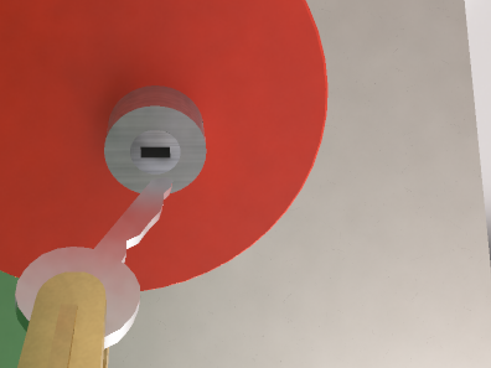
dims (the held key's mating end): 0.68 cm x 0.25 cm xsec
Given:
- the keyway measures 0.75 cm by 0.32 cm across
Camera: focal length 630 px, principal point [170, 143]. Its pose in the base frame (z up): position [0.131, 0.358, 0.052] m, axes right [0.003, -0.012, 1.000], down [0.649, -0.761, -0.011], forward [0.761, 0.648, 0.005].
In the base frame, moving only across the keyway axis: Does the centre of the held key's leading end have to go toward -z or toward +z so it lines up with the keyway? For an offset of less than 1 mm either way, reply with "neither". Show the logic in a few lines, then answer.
Move to the right ≈ -3.4 mm, along [0.02, -0.01, 1.00]
Move away from the viewer ≈ -5.2 mm, along [0.93, -0.37, -0.02]
z: -3.4 × 1.0 + -5.2 × -0.02 = -3.3 mm
Answer: -z
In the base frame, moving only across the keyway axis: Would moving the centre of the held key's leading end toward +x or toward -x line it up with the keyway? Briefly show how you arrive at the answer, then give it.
Move to the right ≈ -3.4 mm, along [0.02, -0.01, 1.00]
Move away from the viewer ≈ -5.2 mm, along [0.93, -0.37, -0.02]
x: -3.4 × 0.02 + -5.2 × 0.93 = -4.9 mm
Answer: -x
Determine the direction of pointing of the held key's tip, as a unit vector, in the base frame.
[0.32, 0.86, 0.40]
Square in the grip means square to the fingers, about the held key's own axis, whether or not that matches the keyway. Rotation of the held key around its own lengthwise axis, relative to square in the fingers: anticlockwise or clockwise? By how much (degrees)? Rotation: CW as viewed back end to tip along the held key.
clockwise, 8 degrees
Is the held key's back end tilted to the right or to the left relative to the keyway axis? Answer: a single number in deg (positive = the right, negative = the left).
-24
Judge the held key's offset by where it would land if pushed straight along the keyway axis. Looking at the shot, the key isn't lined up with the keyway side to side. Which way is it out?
Right
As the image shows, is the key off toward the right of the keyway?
Yes
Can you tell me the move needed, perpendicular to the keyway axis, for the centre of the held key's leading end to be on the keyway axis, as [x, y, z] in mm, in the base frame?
[-4.9, 1.9, -3.3]
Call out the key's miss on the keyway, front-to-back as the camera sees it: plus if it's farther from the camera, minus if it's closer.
+5.2 mm
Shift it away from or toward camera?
Toward
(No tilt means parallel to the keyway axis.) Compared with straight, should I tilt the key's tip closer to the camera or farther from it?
Farther from the camera.
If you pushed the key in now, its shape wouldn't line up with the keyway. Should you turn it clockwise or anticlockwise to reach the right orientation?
Turn it anticlockwise.
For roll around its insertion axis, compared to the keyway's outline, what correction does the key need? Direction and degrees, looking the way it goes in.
Counterclockwise 11°
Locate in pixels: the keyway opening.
[155, 152]
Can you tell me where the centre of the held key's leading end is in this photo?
[168, 182]
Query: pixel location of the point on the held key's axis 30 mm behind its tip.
[112, 253]
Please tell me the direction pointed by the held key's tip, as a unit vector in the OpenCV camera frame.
[0.39, -0.45, 0.80]
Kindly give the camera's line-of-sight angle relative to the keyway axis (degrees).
29 degrees
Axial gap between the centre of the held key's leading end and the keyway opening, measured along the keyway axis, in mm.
6.3 mm
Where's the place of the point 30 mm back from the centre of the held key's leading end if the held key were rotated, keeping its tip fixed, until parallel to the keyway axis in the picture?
[169, 258]
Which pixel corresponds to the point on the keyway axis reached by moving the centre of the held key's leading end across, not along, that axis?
[155, 164]
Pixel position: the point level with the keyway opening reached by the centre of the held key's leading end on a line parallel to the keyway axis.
[168, 170]
